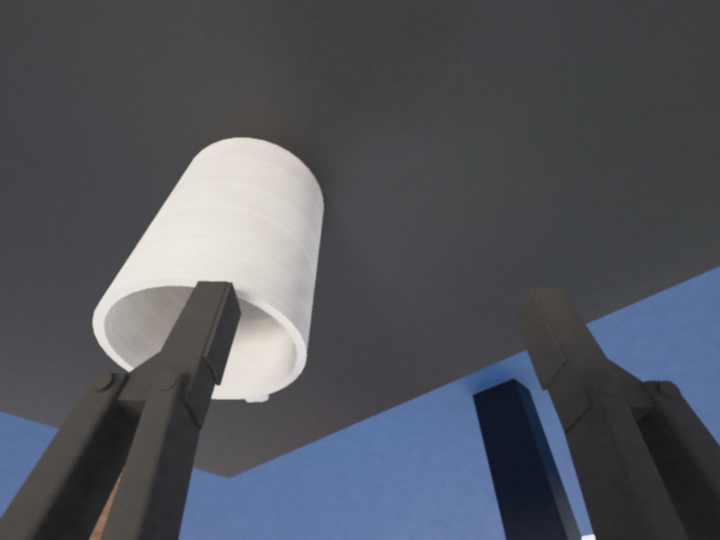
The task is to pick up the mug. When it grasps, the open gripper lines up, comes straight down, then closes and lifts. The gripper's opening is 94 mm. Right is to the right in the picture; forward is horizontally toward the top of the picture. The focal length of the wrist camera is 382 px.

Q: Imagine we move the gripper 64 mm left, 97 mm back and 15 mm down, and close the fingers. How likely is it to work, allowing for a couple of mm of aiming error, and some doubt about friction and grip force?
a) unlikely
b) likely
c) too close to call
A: c

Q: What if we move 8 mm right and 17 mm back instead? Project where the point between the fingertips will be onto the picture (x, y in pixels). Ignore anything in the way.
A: [401, 331]

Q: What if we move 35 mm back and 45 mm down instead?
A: [374, 278]
